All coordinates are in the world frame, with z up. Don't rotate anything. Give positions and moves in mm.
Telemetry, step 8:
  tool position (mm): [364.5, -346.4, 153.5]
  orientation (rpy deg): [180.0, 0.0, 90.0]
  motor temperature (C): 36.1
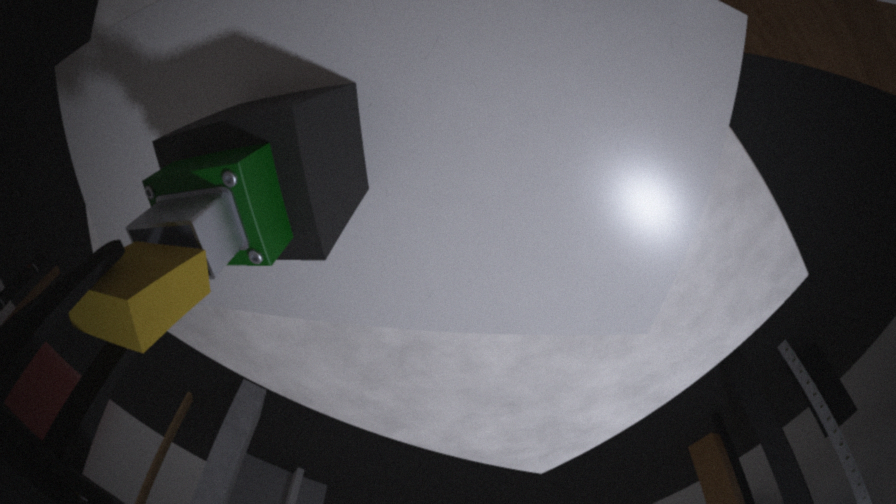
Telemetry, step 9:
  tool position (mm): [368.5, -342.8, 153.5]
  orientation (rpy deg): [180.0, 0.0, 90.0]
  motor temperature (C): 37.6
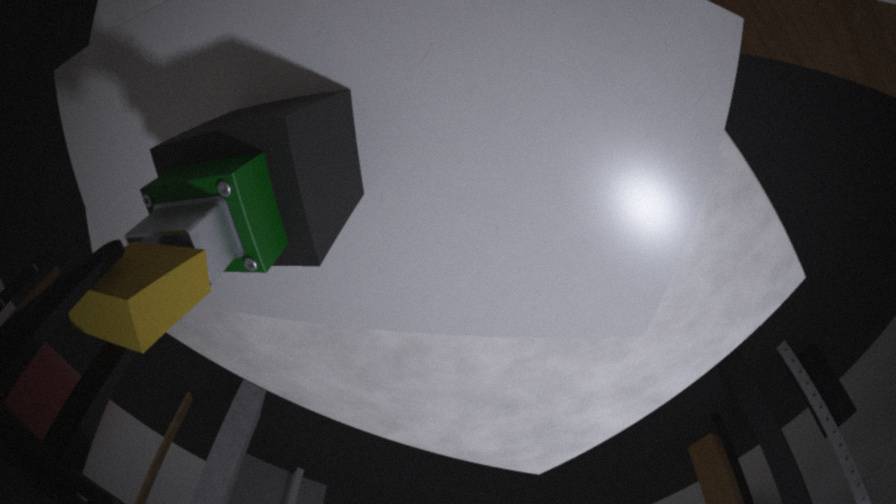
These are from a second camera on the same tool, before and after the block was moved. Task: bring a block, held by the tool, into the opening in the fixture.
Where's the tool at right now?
[368.5, -342.8, 153.5]
